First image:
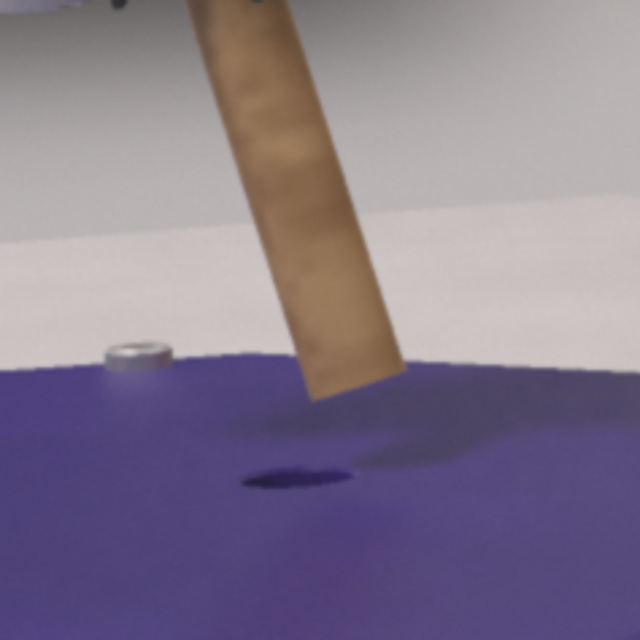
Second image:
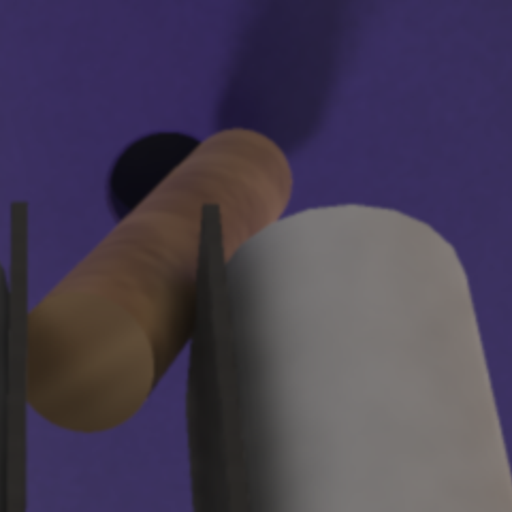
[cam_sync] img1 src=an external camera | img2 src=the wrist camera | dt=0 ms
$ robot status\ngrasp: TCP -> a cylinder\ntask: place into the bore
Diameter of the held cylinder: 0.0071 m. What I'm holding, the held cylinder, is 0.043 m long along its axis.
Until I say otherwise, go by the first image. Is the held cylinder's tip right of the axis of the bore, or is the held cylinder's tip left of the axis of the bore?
right

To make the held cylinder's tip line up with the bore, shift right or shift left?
left

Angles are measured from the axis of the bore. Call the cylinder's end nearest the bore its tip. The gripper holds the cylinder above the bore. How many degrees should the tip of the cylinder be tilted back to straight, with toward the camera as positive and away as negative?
-8°

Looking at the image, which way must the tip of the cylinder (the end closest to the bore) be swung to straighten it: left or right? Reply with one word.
left

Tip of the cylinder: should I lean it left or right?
Left.

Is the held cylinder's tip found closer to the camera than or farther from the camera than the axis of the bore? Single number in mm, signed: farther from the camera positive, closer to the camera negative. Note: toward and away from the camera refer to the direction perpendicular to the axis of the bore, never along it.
1.6
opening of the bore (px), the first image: [297, 476]
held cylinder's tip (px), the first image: [359, 385]
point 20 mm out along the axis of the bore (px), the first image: [281, 195]
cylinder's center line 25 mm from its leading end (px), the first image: [252, 52]
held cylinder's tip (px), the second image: [238, 181]
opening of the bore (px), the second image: [167, 188]
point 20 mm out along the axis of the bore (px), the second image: [186, 286]
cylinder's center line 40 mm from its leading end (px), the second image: [95, 347]
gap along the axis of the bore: 6.0 mm
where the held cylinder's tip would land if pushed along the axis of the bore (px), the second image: [230, 156]
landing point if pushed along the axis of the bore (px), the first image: [363, 468]

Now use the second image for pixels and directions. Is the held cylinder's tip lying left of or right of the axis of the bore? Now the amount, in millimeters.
right, 4.8 mm

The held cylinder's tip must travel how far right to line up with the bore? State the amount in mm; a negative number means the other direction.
-4.8
